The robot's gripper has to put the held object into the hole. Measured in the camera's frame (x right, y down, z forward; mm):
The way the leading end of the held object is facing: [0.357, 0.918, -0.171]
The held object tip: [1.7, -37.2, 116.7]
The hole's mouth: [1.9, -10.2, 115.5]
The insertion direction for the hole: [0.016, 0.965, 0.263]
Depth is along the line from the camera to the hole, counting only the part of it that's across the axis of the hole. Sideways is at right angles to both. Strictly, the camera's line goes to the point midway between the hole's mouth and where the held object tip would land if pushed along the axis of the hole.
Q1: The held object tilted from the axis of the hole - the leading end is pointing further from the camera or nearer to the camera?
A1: Nearer
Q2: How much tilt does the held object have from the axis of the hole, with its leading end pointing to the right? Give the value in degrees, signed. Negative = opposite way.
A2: 20
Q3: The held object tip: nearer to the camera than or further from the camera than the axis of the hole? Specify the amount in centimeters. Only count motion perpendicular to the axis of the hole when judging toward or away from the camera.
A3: Further, 0.82 cm
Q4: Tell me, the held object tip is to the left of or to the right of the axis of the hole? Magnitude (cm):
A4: Right, 0.01 cm
